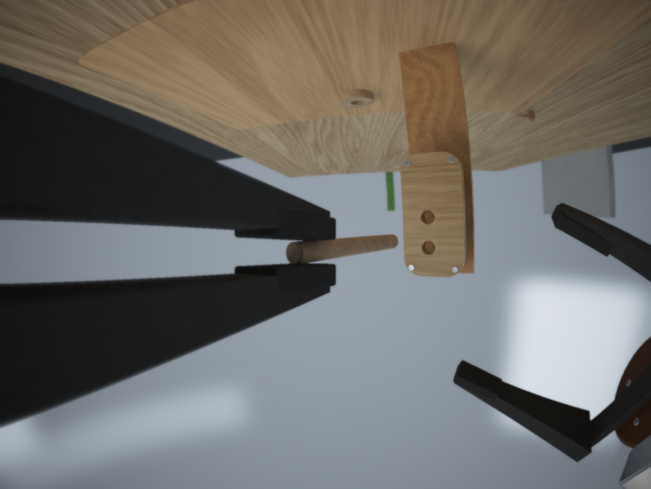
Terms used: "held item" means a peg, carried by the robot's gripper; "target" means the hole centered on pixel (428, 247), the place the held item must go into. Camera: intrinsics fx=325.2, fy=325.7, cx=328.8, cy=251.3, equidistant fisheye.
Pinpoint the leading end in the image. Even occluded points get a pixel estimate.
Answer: x=392, y=241
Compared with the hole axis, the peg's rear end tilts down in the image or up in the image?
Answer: up
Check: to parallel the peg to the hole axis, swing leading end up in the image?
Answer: yes
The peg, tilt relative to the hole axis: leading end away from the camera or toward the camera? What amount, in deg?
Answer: 0°
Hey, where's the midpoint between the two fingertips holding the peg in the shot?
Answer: x=316, y=251
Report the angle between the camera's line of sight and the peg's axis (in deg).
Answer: 24°
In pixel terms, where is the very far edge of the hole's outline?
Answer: x=422, y=249
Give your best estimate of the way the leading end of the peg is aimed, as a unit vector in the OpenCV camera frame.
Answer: [0.57, -0.08, 0.81]
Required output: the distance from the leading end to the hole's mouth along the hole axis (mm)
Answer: 51.8 mm
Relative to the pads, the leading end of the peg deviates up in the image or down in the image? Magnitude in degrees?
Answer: up, 4°
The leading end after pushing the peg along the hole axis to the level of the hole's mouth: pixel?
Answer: x=423, y=232
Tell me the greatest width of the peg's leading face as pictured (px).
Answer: 13 px
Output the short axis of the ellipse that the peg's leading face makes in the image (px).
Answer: 11 px
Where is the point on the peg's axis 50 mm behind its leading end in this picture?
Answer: x=335, y=248
